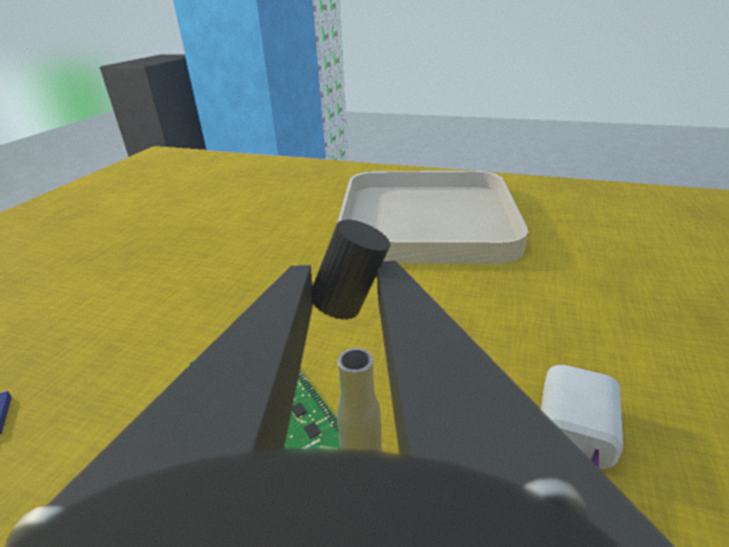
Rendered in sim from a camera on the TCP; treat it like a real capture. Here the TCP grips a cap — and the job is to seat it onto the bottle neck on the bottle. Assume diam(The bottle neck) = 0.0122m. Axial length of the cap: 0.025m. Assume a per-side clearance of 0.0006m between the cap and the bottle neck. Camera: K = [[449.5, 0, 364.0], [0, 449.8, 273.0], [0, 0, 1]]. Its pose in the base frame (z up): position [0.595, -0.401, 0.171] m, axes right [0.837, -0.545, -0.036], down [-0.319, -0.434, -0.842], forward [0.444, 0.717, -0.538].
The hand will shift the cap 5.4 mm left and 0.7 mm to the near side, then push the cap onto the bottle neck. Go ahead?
No. That move goes the wrong way. Swing the cap's upper end 24 deg left, pivoting on its bottom. Move the cap 5.4 mm right and 0.7 mm to the near side. Then push it straight on.
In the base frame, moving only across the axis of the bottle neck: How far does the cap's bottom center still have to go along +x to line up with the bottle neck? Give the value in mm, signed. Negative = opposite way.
+4.4
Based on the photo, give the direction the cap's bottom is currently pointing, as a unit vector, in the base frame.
[-0.36, 0.18, -0.92]
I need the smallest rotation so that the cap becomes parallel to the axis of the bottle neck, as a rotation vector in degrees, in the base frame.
[-11, -21, 0]
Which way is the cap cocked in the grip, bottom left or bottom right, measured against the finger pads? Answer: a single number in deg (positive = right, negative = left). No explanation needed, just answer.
-24
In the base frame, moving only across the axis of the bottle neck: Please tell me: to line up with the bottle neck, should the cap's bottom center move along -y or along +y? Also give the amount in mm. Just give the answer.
-y, 3.2 mm
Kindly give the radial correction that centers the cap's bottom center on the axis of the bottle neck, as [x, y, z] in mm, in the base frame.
[4.4, -3.2, 0.0]
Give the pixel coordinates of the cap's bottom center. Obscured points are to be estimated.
[334, 302]
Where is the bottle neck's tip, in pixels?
[355, 359]
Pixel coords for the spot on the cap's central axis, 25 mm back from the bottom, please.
[363, 235]
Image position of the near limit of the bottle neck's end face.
[356, 372]
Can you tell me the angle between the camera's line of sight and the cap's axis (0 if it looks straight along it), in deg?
58 deg
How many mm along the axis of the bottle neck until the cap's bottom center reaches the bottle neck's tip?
24.4 mm
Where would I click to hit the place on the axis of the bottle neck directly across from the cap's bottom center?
[351, 302]
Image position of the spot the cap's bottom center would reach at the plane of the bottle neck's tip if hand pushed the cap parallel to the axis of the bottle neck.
[339, 359]
